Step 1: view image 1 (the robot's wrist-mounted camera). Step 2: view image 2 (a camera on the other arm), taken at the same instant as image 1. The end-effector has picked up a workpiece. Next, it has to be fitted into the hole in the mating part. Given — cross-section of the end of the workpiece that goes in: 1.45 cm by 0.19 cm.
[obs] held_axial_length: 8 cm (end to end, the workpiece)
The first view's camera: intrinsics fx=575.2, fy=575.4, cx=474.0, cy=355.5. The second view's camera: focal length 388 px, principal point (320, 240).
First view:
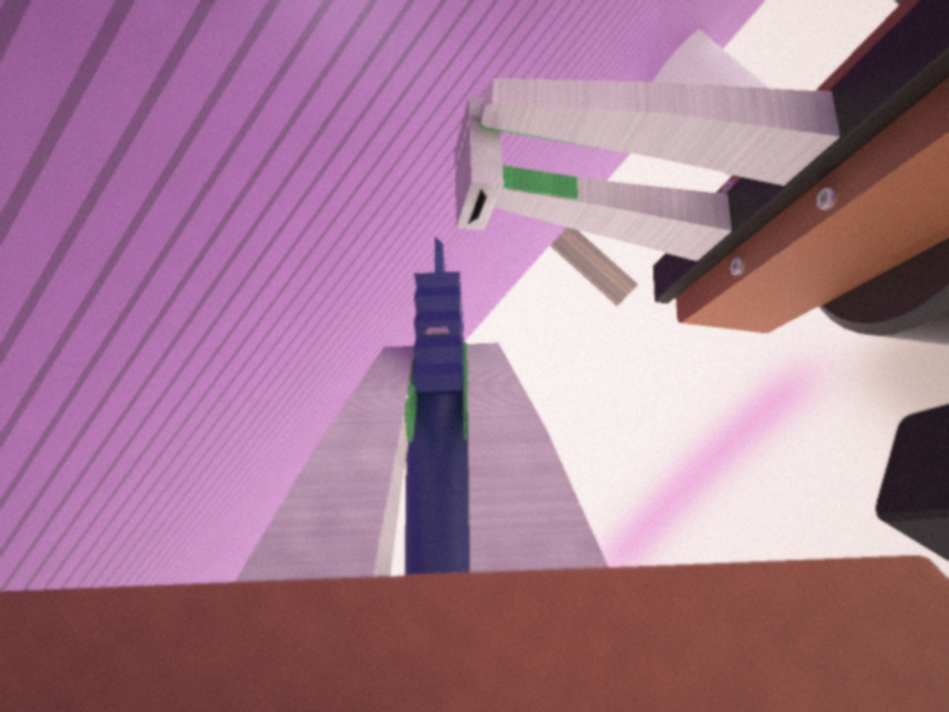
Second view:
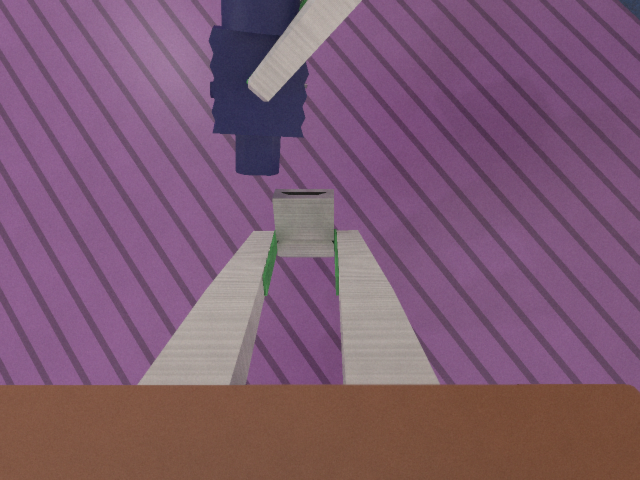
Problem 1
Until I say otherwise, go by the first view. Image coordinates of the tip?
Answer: (440, 252)
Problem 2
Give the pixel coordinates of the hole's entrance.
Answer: (478, 207)
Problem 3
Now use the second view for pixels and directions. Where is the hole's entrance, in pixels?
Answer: (303, 193)
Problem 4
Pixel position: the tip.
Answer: (257, 174)
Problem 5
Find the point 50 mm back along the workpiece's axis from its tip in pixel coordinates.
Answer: (261, 1)
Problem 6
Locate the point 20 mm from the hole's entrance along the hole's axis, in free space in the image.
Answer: (300, 132)
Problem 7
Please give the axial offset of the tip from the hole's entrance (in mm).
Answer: 3.9 mm
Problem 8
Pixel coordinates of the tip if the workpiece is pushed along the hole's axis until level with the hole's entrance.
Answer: (258, 185)
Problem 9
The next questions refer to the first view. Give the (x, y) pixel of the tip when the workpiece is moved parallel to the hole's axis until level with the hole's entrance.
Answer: (440, 239)
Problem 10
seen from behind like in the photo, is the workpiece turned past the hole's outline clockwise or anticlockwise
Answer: anticlockwise
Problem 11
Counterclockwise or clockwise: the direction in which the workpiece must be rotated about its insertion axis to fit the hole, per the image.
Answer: clockwise
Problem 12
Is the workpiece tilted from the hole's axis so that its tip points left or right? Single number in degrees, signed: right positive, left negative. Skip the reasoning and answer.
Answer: 0
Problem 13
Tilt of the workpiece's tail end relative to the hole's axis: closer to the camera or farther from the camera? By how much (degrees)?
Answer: closer, 7 degrees
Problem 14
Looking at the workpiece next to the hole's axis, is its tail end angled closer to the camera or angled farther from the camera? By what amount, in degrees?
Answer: closer, 7 degrees
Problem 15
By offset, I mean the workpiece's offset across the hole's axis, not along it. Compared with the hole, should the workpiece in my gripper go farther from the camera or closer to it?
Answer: It should go closer to the camera.
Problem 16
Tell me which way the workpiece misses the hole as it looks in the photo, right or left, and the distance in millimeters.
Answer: Left, 9.5 millimeters
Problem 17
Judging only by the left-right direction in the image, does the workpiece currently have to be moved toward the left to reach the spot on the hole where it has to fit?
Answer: No
